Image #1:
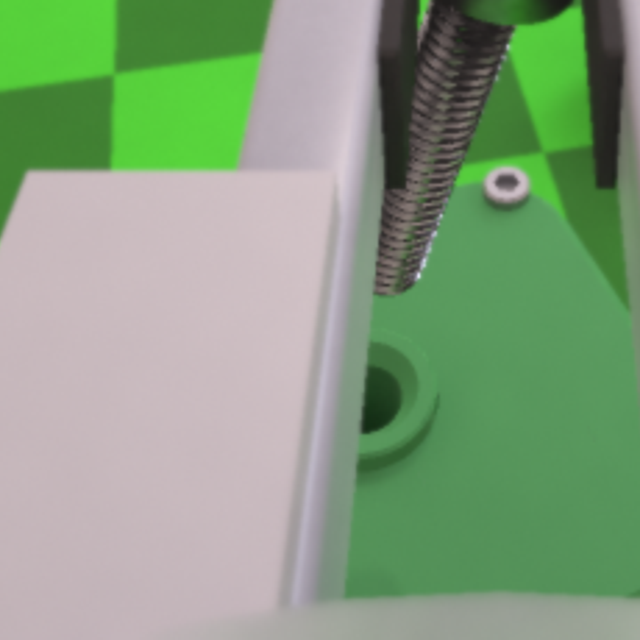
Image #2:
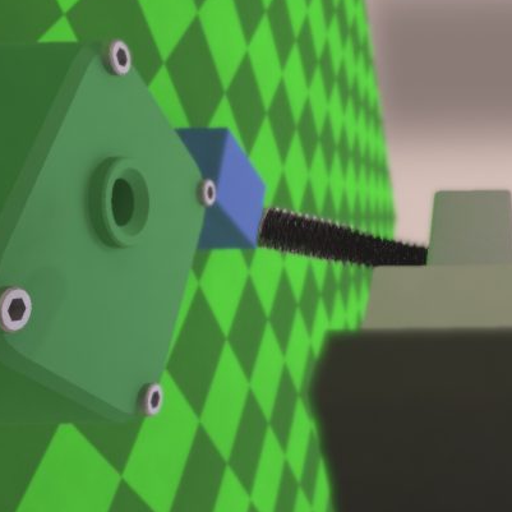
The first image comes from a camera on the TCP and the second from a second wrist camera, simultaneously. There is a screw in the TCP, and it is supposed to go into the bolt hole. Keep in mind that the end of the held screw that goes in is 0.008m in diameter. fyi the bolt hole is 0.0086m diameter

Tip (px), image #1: [381, 264]
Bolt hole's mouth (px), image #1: [362, 388]
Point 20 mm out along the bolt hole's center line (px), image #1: [352, 263]
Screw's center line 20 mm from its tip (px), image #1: [432, 124]
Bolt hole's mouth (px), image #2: [131, 202]
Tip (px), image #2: [263, 226]
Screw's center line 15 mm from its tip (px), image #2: [347, 245]
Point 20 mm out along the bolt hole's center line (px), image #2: [243, 200]
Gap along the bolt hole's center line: 23.7 mm
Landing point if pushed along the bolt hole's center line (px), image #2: [128, 228]
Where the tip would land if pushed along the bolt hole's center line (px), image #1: [391, 415]
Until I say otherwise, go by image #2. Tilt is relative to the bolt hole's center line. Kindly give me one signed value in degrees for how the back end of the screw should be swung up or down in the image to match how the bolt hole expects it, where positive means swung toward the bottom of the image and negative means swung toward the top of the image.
-14°
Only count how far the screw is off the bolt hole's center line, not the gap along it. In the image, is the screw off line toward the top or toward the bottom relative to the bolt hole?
Toward the bottom
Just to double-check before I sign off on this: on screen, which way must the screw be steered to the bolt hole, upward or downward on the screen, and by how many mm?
Upward, 4.6 mm
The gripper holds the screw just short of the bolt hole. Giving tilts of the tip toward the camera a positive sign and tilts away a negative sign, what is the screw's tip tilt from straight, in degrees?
+7°
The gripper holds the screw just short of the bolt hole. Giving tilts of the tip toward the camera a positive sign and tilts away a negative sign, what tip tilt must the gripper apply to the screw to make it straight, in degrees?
-7°
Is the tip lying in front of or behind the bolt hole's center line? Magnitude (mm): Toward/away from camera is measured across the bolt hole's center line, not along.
1.1 mm in front
